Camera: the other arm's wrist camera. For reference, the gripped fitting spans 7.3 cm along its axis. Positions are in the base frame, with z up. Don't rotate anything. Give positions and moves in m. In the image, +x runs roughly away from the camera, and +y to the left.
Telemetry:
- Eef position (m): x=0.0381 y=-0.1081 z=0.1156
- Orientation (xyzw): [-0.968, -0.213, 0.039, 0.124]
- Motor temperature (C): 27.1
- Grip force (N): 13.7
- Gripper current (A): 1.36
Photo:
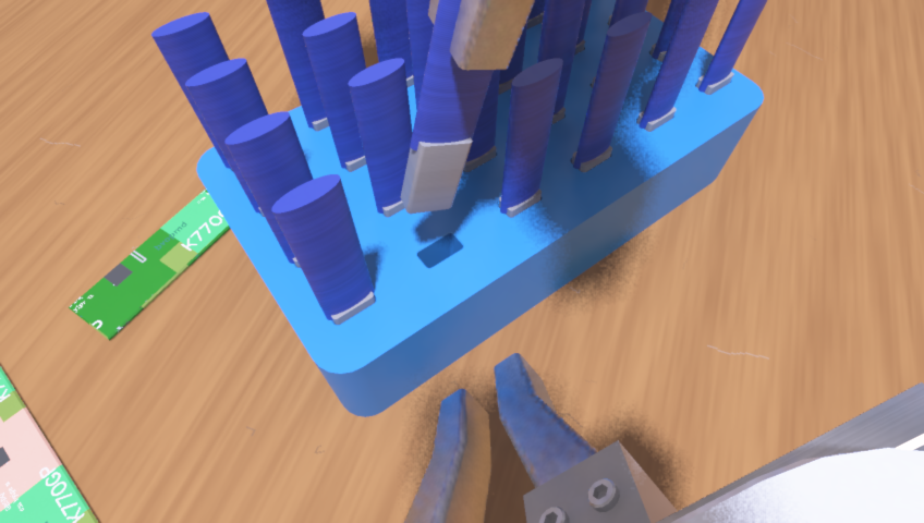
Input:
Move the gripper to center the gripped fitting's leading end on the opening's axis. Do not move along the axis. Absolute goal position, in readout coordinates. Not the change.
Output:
x=0.0385 y=-0.1110 z=0.1156
